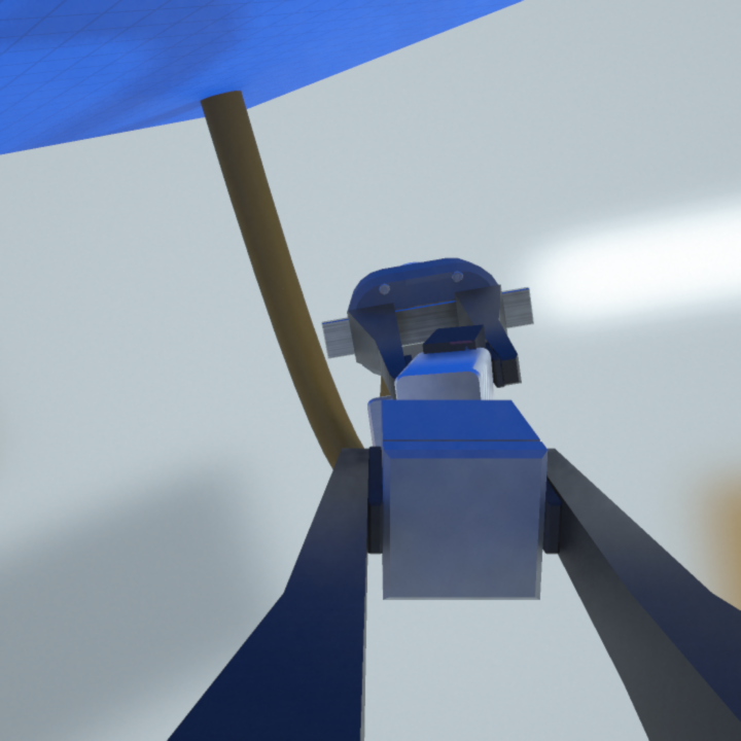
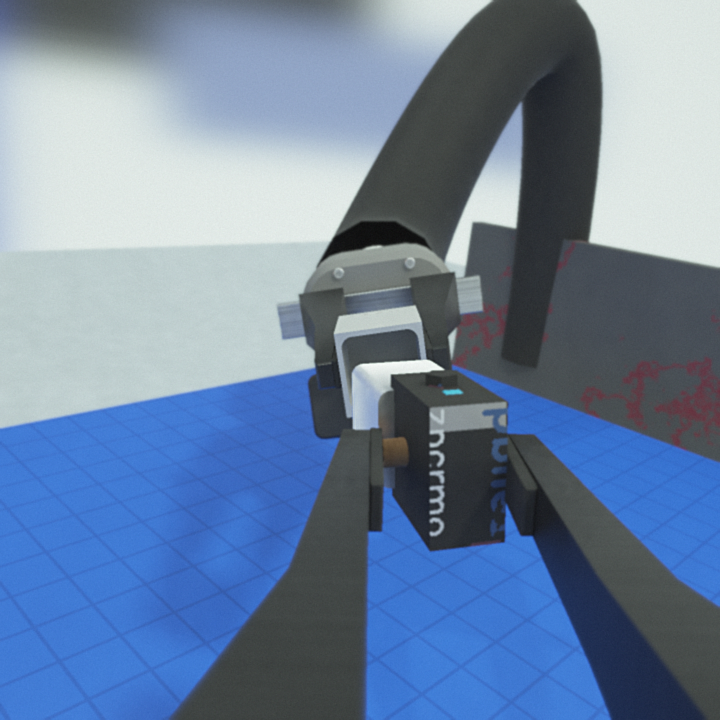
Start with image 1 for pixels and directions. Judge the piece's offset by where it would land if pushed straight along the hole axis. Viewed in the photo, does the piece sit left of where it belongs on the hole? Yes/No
No
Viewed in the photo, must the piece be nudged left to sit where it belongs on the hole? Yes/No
Yes
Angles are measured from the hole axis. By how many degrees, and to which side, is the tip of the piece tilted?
13° to the left
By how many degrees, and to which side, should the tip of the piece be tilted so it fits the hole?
13° to the right
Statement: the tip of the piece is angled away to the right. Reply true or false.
false
